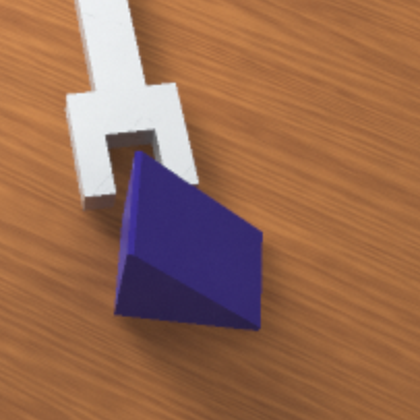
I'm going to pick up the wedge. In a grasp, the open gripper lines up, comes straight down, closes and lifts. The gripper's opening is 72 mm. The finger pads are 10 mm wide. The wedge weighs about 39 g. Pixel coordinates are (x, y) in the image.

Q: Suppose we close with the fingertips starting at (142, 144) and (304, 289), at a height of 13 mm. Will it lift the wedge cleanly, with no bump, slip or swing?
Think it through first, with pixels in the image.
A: Way in: clear.
The fingers overlap it by 13 mm from their tips.
They meet a corner or a slope.
That's too steep for friction to hold.
Answer: No
